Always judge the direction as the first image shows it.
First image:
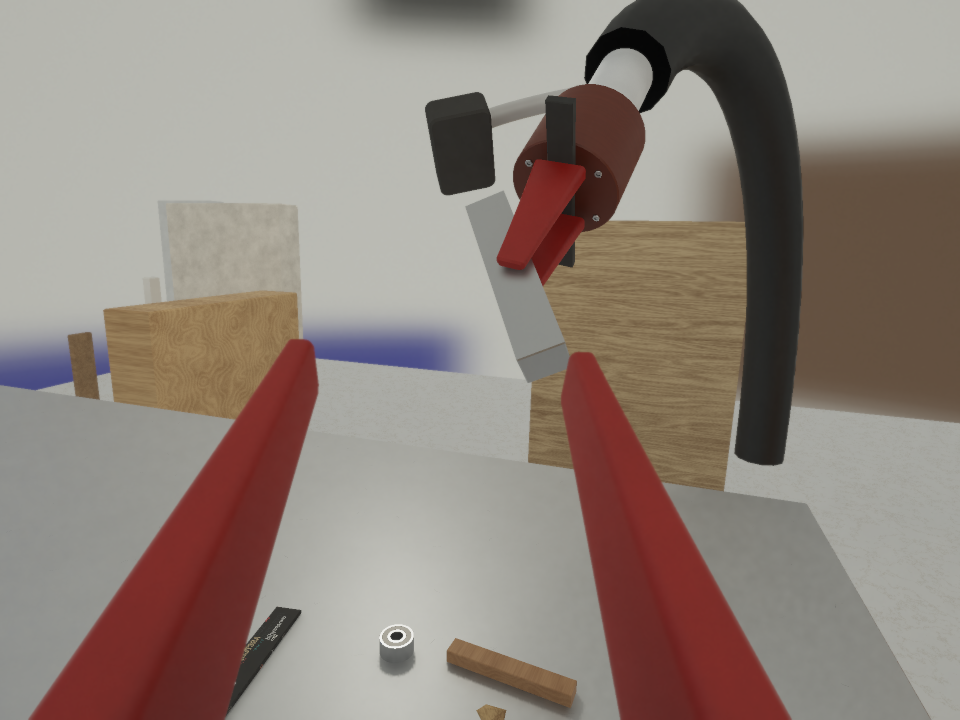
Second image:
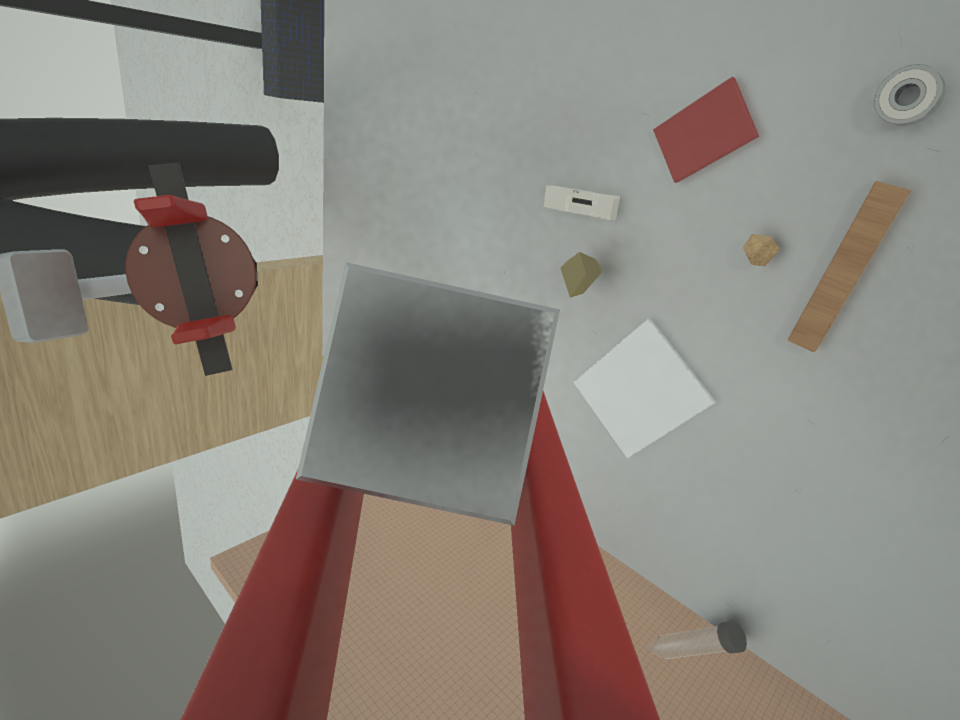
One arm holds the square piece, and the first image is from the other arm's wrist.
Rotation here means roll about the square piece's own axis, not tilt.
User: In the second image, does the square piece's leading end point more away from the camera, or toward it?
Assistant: Away
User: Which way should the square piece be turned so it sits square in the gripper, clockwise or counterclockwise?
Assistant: Clockwise
